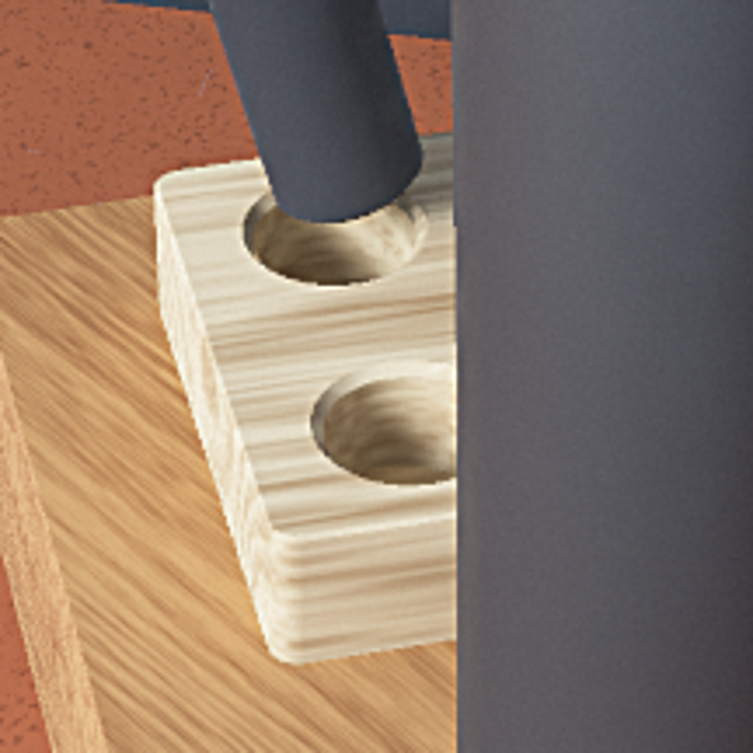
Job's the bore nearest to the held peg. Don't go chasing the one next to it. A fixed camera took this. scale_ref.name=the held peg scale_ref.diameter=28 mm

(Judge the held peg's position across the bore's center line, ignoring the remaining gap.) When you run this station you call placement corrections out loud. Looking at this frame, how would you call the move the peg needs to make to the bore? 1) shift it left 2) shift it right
1
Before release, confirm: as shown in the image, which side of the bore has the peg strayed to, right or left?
Right
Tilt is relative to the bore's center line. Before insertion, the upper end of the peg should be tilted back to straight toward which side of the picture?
Right
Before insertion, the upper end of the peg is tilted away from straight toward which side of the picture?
Left
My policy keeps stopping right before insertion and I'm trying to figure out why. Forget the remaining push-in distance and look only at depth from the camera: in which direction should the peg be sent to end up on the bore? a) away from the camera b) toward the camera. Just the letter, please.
b
